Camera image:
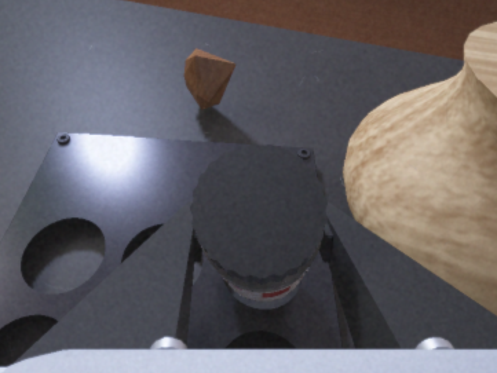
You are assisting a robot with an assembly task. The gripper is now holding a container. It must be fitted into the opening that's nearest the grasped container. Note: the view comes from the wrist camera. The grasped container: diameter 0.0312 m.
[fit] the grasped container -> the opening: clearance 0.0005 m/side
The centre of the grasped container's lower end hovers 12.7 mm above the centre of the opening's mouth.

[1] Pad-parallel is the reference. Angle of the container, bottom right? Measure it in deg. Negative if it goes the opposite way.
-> 6
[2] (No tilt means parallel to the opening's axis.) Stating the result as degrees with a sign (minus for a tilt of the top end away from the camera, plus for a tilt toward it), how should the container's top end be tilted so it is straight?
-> -18°
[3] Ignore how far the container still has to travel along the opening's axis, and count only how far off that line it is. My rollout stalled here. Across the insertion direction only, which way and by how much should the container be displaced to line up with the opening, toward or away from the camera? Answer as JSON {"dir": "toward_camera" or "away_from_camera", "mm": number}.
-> {"dir": "away_from_camera", "mm": 2}
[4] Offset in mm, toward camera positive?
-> 2 mm
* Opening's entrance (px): x=261, y=266
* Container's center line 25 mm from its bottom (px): x=260, y=241
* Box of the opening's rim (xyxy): [220, 229, 302, 309]
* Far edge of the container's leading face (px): x=269, y=219
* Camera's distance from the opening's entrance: 15.7 cm
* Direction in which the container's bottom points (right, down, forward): [0.10, 0.47, 0.88]
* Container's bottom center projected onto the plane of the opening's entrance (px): x=258, y=270
